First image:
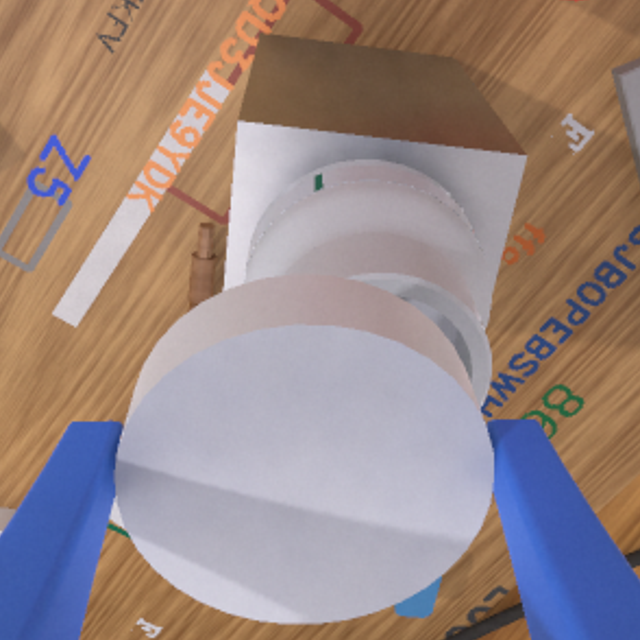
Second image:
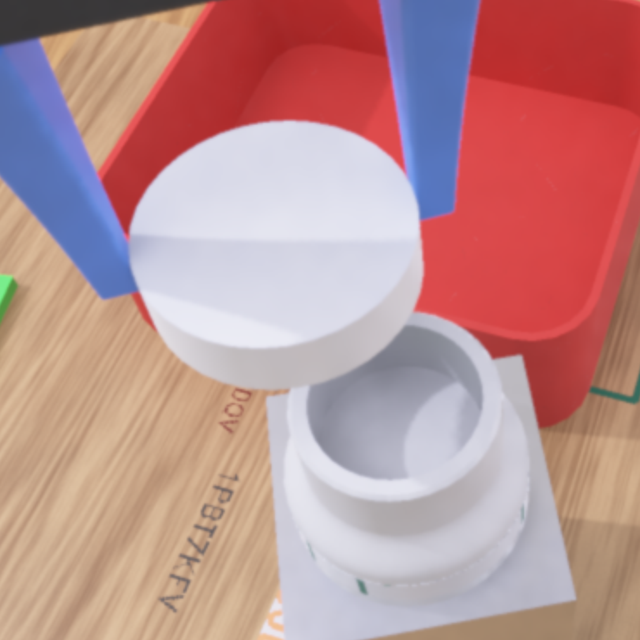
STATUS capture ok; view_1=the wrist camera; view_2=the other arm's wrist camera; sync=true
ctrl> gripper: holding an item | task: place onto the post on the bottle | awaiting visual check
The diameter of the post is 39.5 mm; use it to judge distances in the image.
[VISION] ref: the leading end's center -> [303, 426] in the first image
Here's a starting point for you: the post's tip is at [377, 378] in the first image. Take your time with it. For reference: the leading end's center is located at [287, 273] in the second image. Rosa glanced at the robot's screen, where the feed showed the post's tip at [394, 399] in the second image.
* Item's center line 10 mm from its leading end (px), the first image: [305, 476]
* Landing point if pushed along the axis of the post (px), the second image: [313, 362]
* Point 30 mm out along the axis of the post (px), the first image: [394, 500]
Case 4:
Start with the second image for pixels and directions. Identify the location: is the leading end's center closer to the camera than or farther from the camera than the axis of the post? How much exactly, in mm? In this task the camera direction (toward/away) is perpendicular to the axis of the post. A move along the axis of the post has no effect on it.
Farther, 11.9 mm
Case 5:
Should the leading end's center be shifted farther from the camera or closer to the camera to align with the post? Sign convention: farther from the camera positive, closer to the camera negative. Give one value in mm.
-11.9
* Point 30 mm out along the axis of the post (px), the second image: [377, 309]
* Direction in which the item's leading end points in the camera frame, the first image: [-0.03, -0.45, 0.89]
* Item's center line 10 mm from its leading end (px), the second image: [277, 236]
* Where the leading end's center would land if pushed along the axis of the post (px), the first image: [303, 316]
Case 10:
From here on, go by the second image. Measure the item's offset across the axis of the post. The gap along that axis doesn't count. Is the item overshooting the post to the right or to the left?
left
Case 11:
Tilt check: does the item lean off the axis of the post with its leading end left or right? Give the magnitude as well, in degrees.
Left, 1 degree
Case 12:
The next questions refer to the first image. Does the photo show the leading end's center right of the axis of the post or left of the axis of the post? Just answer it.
Left
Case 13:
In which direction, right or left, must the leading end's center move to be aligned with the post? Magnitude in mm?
Right, 11.5 mm
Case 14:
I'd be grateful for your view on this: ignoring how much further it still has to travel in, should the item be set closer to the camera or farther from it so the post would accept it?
farther
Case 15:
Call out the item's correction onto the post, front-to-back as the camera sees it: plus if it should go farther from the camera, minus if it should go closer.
+13.2 mm
